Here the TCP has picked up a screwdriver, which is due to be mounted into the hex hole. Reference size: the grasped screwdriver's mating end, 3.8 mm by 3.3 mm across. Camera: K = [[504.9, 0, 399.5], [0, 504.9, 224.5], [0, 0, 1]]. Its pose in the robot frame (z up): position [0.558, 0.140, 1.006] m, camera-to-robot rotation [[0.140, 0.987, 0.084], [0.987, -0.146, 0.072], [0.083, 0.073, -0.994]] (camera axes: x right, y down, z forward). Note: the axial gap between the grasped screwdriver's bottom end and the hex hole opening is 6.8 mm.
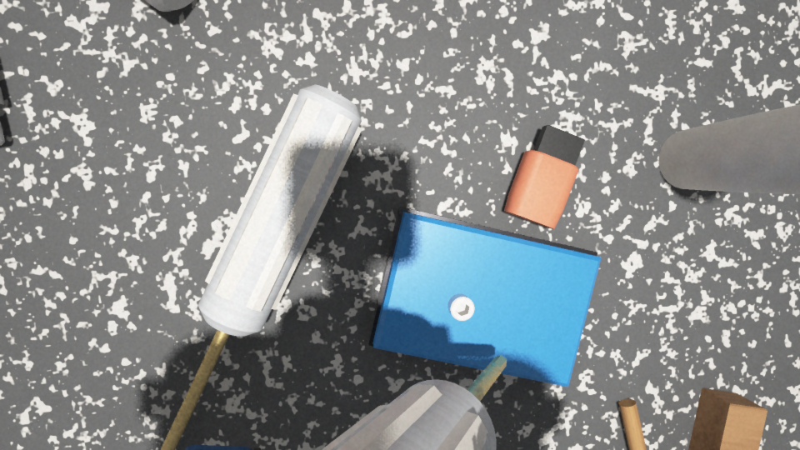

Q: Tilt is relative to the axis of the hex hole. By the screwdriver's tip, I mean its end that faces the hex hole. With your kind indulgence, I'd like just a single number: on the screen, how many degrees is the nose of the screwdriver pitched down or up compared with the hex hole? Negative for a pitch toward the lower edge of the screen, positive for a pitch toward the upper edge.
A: -5.0°

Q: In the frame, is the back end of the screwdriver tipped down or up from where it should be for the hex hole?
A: up

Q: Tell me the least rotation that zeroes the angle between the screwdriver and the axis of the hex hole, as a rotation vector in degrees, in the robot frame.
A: [-26, 9, 0]

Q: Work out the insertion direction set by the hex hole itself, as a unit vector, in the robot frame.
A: [0.00, 0.00, -1.00]

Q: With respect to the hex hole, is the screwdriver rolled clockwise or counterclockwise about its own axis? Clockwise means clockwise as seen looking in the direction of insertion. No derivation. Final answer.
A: counterclockwise

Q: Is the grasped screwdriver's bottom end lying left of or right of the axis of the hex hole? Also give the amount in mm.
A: 9.5 mm right

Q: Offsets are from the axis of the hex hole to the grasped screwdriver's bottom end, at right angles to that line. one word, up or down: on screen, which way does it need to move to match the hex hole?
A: up

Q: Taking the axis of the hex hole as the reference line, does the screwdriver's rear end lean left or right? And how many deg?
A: 26.6° left

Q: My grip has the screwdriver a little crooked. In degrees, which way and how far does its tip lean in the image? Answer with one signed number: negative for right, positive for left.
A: -26.6°
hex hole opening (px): (462, 309)
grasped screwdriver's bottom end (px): (500, 361)
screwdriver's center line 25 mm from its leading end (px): (480, 385)
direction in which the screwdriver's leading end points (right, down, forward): [0.37, 0.02, 0.93]
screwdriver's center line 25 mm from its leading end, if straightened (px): (531, 398)
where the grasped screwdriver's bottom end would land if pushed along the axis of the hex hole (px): (494, 353)
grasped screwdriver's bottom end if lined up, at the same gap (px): (467, 315)
